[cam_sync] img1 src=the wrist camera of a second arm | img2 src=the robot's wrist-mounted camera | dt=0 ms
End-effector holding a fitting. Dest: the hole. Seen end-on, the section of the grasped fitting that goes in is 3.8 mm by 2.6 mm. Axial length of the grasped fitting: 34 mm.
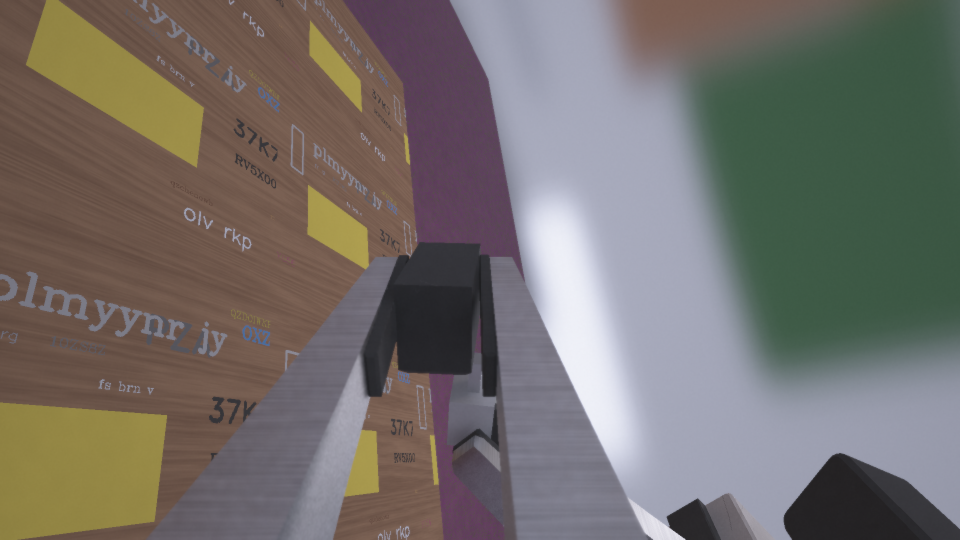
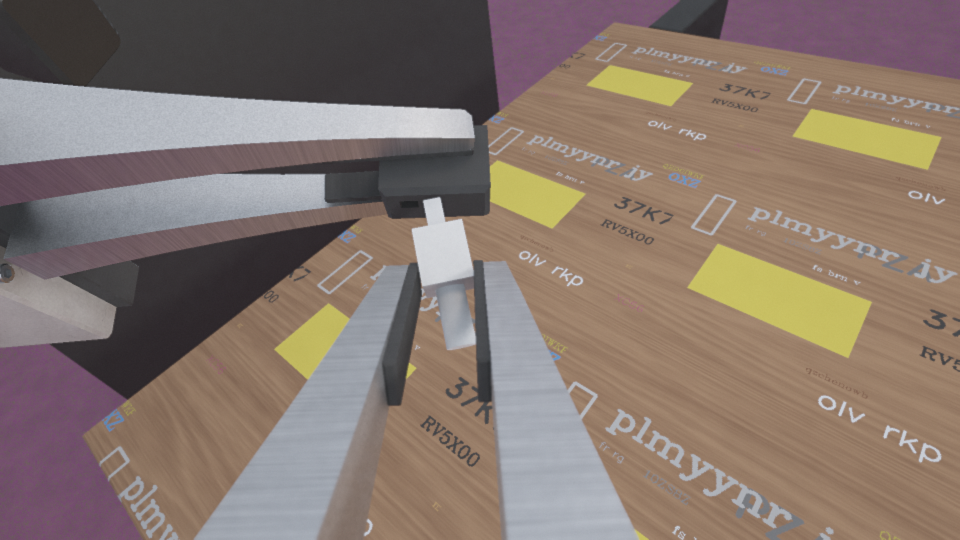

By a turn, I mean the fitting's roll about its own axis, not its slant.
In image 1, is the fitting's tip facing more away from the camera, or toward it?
toward

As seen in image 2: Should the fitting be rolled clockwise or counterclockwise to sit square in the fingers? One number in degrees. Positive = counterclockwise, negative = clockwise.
0.4
